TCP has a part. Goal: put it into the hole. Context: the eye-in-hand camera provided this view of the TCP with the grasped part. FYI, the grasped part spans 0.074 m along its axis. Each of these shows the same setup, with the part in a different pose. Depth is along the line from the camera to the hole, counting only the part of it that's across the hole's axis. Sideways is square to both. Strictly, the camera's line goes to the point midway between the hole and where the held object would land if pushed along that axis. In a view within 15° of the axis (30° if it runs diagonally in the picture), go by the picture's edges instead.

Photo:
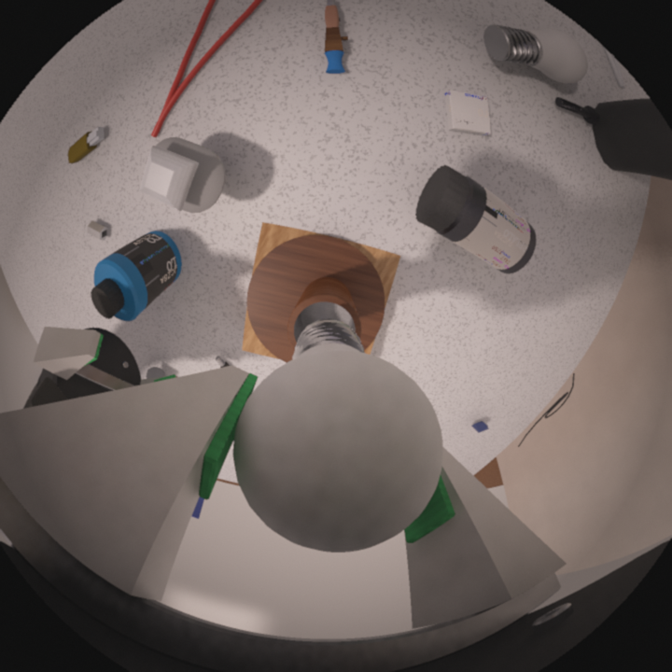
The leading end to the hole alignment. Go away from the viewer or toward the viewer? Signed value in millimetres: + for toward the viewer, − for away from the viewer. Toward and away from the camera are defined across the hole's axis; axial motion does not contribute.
3

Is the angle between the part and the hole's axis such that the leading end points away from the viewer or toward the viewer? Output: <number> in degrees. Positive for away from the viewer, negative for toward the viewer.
1

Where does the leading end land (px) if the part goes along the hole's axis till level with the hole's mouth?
(328, 338)

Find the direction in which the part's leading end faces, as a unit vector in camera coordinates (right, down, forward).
[-0.06, -0.33, 0.94]

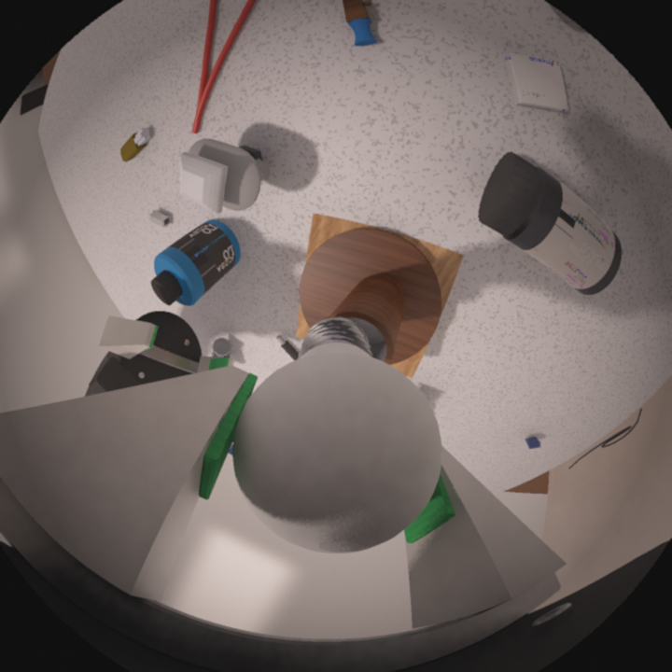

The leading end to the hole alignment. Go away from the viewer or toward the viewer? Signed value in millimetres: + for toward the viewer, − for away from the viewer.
0

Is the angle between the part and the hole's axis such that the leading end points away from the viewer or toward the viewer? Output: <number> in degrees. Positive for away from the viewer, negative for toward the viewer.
16

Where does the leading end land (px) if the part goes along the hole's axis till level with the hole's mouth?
(341, 338)

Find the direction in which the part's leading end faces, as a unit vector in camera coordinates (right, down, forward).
[0.00, -0.36, 0.93]

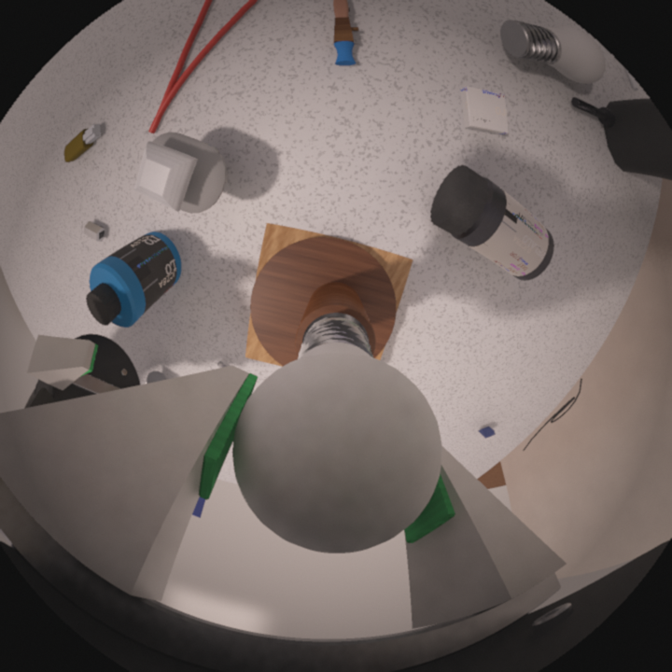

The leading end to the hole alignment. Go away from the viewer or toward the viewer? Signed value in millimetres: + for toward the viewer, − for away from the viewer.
0

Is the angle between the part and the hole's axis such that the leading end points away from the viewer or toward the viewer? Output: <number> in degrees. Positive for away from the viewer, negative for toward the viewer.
0

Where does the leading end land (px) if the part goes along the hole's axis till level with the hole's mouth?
(335, 345)

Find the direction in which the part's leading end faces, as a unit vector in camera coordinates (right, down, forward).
[0.00, -0.36, 0.93]

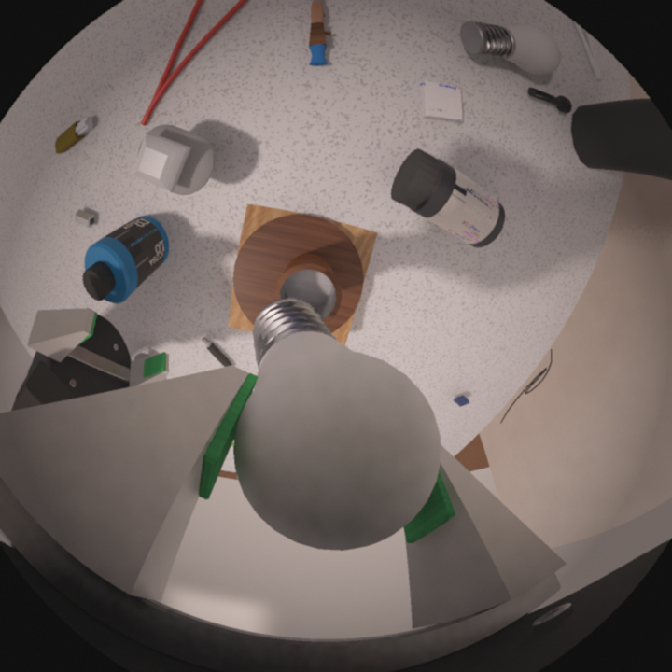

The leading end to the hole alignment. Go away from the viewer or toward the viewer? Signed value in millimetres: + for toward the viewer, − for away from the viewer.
5

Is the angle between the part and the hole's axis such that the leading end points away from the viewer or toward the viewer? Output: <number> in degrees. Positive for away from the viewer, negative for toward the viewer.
-4

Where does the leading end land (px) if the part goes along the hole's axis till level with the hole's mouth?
(292, 306)

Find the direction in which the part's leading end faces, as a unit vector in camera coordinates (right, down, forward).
[-0.34, -0.48, 0.81]

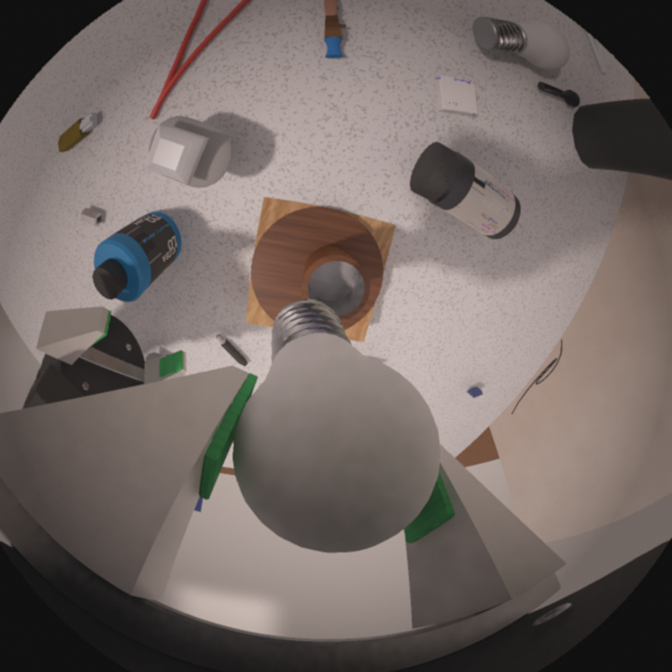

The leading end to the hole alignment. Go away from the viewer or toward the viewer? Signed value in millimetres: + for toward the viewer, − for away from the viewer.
7

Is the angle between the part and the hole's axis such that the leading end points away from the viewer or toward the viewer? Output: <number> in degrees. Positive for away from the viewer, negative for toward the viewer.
-6

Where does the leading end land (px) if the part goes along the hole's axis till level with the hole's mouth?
(307, 307)

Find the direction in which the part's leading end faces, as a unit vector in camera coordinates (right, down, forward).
[-0.21, -0.49, 0.85]

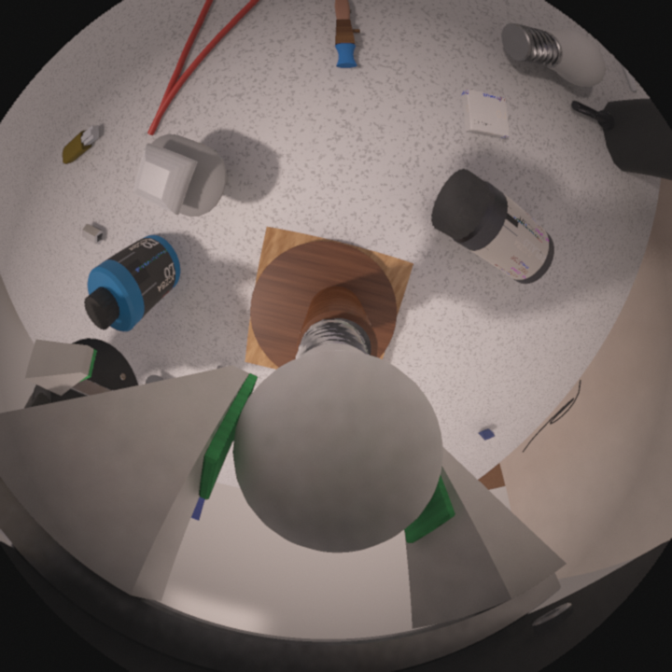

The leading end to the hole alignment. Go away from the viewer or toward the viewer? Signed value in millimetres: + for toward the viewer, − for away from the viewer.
-1

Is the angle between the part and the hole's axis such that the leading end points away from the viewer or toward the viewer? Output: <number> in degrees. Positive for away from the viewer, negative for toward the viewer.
1

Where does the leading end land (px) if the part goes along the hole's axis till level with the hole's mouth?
(332, 349)

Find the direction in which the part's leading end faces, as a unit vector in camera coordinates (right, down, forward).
[-0.03, -0.34, 0.94]

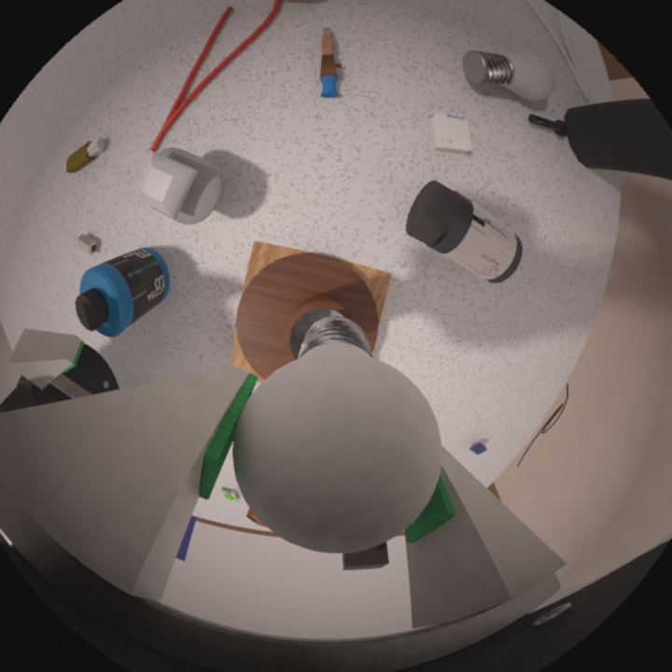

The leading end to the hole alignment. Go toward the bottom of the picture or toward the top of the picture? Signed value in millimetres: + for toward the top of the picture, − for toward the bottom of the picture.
1

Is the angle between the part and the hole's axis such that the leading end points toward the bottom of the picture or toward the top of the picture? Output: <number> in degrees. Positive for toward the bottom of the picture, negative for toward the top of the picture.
-10

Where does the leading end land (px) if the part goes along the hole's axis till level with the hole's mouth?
(334, 344)

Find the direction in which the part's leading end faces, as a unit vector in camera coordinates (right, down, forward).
[0.00, -0.36, 0.93]

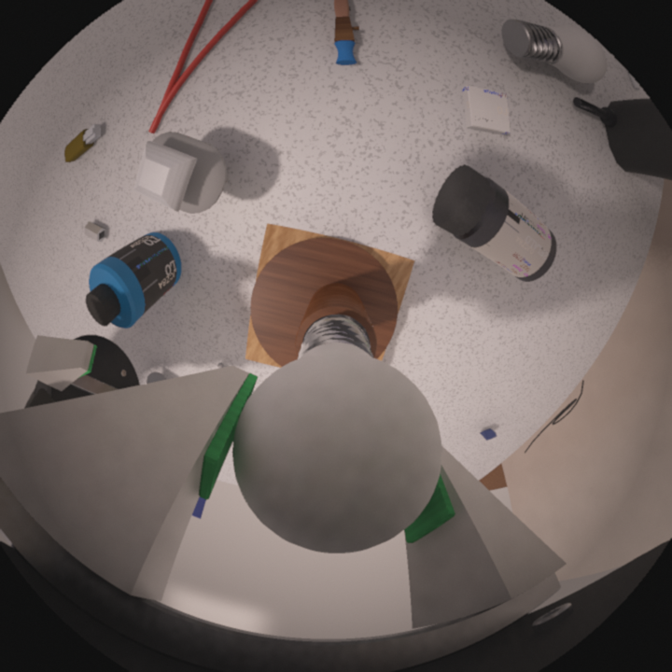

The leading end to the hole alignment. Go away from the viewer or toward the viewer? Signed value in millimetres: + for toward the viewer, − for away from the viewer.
0

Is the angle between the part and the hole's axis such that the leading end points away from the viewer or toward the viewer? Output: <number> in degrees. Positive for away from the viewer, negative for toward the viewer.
0

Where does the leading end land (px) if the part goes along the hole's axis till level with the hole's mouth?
(335, 346)

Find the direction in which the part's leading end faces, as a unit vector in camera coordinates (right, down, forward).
[0.00, -0.36, 0.93]
